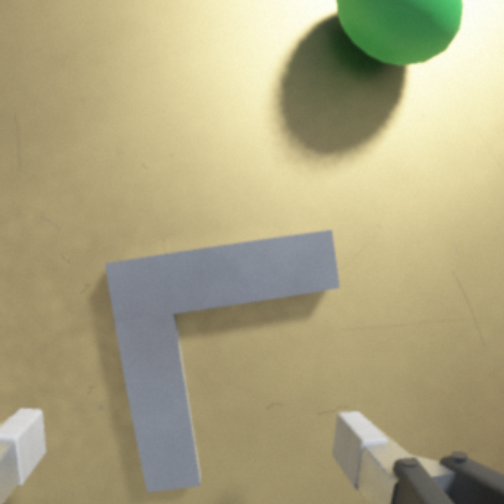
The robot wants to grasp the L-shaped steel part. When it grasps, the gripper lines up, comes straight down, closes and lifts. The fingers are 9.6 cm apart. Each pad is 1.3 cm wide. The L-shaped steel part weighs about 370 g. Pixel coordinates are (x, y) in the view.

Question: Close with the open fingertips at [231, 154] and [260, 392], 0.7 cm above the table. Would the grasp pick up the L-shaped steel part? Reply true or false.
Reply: true
